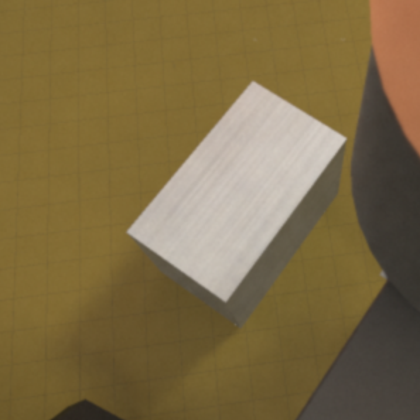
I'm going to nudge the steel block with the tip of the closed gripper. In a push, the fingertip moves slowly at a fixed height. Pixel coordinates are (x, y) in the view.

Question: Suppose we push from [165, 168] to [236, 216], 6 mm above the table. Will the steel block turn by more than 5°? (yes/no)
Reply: no
